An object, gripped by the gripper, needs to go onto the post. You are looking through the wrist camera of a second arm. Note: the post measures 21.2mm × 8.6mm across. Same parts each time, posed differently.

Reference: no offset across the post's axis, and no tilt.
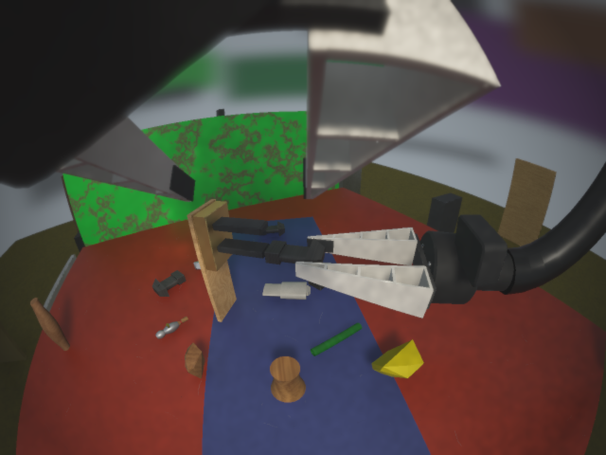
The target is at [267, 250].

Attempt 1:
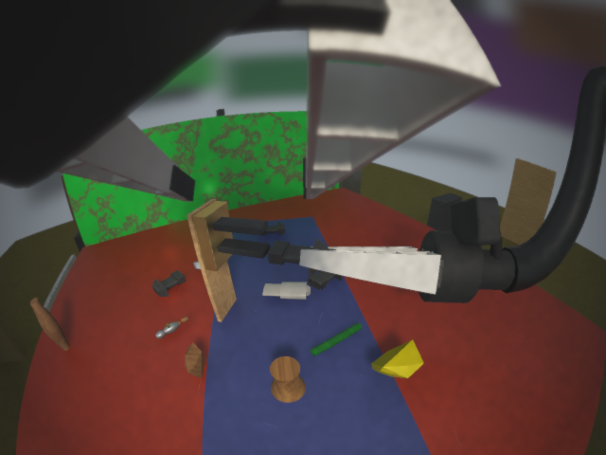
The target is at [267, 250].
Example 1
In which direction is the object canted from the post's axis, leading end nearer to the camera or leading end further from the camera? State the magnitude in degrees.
0°
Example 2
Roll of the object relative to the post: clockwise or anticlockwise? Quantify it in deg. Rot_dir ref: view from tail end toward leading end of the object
0°
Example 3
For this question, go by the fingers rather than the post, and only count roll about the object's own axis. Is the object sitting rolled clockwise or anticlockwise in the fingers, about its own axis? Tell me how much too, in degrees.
Anticlockwise, 27°
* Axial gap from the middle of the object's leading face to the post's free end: 5.7 mm

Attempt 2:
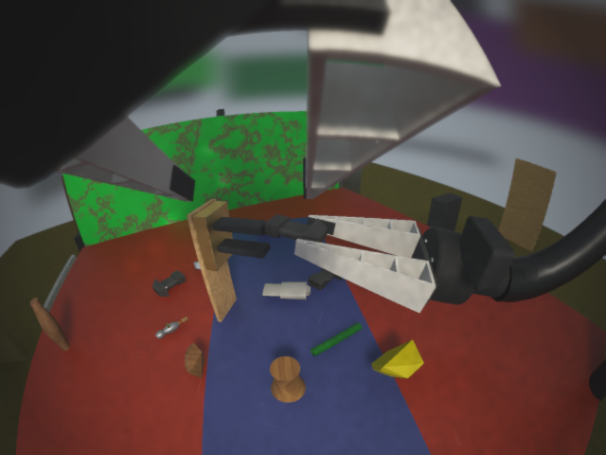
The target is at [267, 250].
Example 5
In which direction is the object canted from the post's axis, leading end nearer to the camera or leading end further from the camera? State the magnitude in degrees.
Further, 5°
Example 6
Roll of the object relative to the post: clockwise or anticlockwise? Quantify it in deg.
Clockwise, 2°
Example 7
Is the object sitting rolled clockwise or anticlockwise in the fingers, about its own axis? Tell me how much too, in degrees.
Clockwise, 4°
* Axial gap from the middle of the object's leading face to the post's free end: 3.4 mm

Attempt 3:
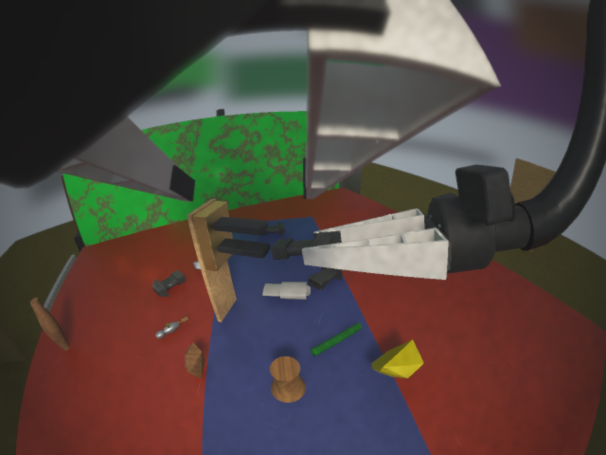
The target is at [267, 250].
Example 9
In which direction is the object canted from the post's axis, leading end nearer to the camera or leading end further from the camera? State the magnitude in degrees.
Further, 5°
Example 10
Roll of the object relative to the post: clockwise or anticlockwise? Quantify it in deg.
Clockwise, 10°
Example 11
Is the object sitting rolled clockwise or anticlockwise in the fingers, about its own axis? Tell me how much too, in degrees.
0°
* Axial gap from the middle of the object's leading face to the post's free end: 10.9 mm

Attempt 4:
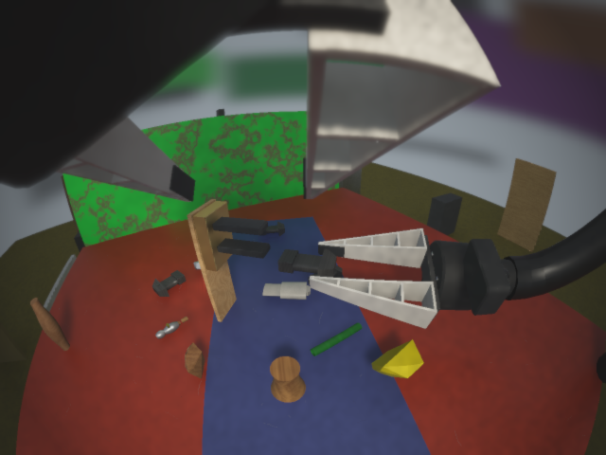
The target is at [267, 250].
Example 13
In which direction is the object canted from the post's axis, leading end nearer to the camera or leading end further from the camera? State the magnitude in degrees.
0°
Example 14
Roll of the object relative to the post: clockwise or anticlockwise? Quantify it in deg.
Clockwise, 1°
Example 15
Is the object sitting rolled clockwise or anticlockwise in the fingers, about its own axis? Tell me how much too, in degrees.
Clockwise, 15°
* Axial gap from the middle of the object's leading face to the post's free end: 14.9 mm

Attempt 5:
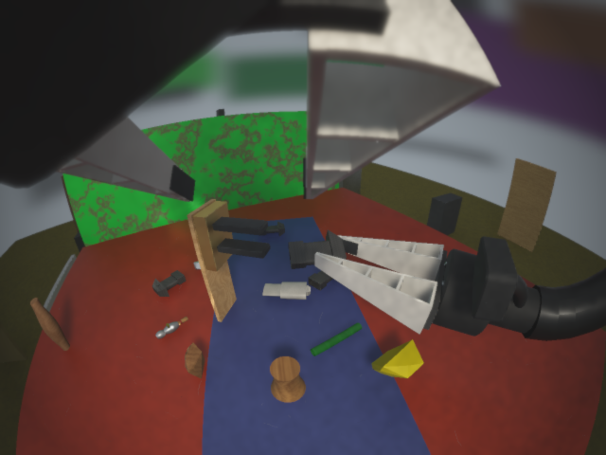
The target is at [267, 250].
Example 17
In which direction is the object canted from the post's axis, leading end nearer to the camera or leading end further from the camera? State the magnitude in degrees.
Nearer, 18°
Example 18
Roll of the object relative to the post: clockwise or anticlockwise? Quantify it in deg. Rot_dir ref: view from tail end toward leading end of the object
Anticlockwise, 31°
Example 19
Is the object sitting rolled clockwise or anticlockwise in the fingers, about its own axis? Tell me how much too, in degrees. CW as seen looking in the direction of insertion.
Anticlockwise, 31°
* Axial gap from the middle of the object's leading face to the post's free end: 25.5 mm

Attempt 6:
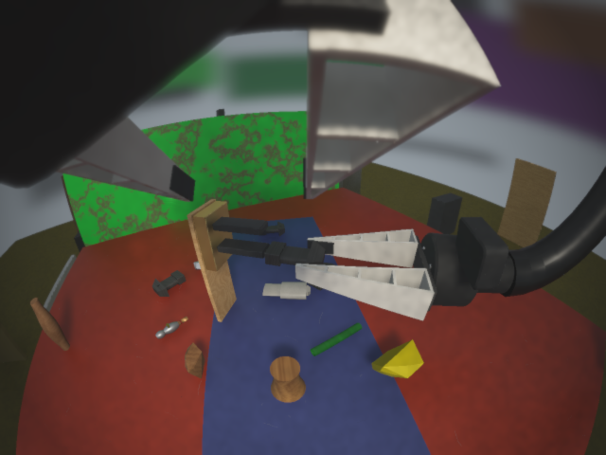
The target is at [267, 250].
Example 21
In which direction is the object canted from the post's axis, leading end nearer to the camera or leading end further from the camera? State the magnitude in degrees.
Nearer, 3°
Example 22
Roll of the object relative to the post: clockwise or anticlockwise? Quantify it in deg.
0°
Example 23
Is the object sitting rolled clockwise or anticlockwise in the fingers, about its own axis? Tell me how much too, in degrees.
0°
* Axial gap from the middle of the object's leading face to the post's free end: 2.9 mm
